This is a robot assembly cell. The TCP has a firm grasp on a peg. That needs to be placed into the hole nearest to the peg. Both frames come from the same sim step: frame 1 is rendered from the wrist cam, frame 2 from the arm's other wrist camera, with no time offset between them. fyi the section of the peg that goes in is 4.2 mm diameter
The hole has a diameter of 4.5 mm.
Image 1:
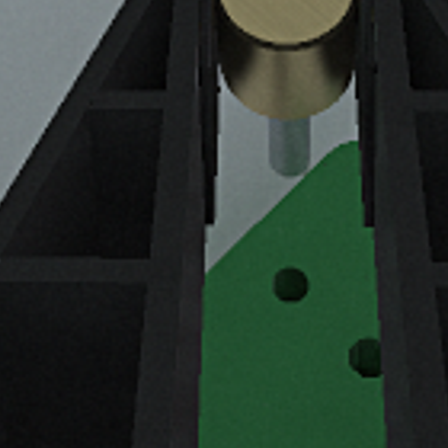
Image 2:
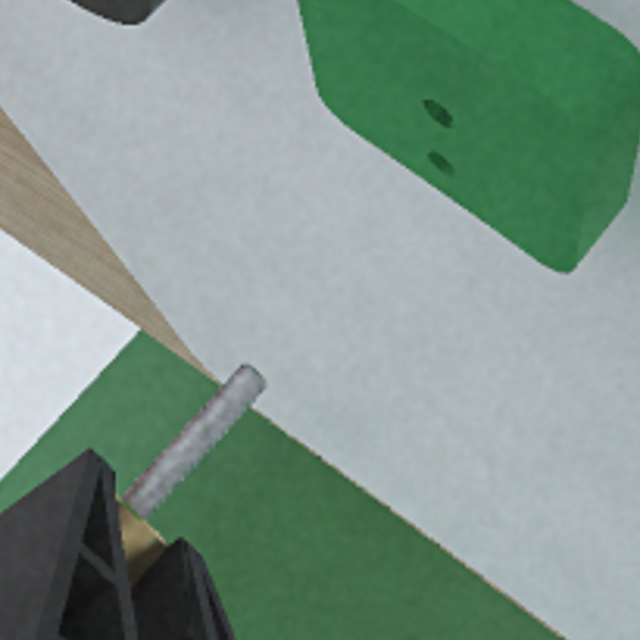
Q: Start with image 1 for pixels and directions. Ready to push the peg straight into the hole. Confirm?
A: Yes. It's lined up and straight, so slide it straight in.
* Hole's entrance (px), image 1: (290, 285)
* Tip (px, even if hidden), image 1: (289, 160)
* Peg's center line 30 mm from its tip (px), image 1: (286, 24)
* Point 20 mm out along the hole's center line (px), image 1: (289, 221)
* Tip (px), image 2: (257, 372)
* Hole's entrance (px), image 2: (441, 163)
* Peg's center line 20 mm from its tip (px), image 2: (147, 493)
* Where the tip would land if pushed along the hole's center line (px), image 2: (441, 163)
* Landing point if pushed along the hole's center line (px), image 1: (290, 285)
